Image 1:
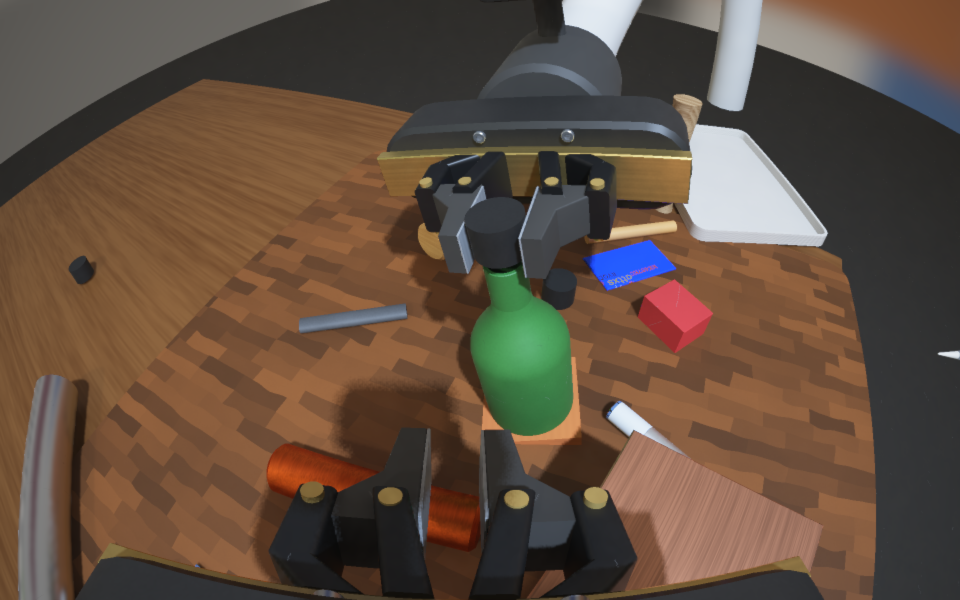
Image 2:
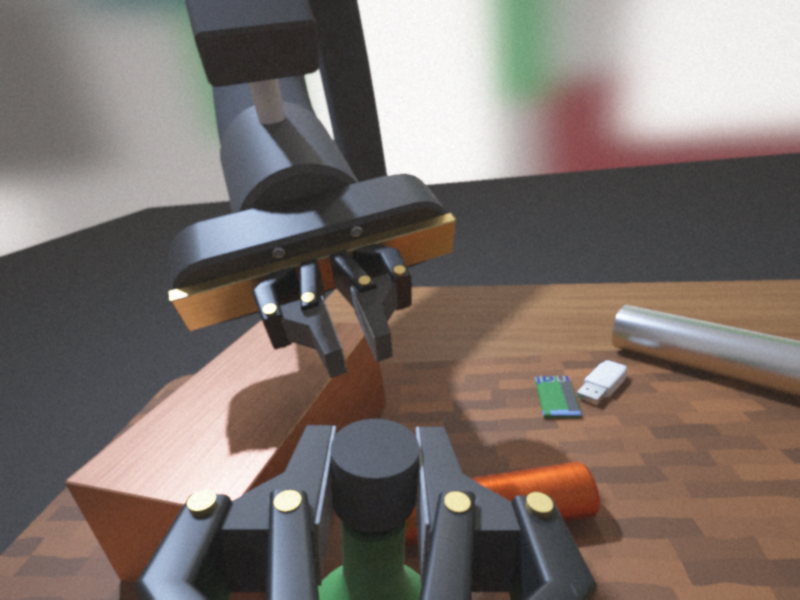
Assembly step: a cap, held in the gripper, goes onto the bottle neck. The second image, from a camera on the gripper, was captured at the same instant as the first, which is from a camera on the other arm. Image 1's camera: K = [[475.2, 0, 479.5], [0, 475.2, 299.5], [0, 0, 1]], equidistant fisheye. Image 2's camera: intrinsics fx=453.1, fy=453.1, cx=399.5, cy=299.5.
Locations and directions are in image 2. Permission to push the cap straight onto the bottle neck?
Yes. It's lined up and straight, so slide it straight on.
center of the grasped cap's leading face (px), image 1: (501, 249)
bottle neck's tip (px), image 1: (504, 260)
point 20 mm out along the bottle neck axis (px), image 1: (494, 212)
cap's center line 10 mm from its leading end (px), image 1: (496, 225)
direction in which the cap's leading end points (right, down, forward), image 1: [0.19, 0.69, 0.70]
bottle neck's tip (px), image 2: (374, 514)
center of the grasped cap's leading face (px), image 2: (374, 497)
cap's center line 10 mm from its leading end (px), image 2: (374, 462)
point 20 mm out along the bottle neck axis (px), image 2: (375, 444)
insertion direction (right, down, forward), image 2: [-0.03, 0.93, 0.36]
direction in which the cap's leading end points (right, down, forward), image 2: [-0.03, 0.93, 0.36]
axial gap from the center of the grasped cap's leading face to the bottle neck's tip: 0.0050 m
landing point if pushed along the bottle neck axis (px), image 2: (374, 514)
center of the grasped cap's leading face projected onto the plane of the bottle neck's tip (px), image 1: (504, 261)
